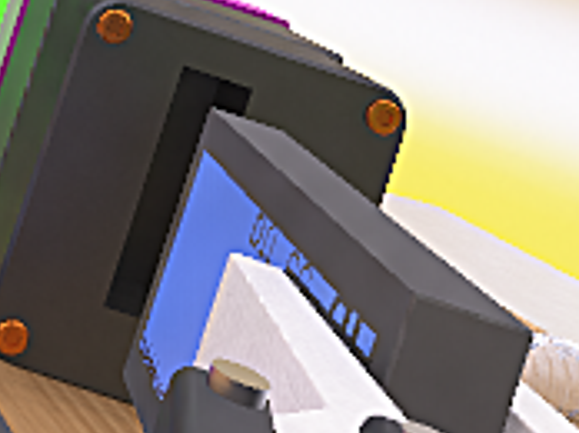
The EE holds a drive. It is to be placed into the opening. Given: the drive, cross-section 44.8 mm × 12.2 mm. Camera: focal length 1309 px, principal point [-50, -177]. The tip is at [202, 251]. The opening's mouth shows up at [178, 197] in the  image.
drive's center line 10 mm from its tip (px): [215, 271]
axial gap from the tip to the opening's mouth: 29.2 mm
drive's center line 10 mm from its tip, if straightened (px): [215, 271]
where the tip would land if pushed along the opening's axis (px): [168, 202]
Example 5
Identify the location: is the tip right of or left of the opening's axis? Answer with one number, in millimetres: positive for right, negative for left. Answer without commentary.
-1.8
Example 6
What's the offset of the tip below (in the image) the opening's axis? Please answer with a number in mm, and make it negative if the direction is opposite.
0.9
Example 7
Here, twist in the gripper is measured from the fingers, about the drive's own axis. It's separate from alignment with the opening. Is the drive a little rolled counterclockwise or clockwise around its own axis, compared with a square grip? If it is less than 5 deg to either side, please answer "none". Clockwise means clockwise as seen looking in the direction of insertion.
none
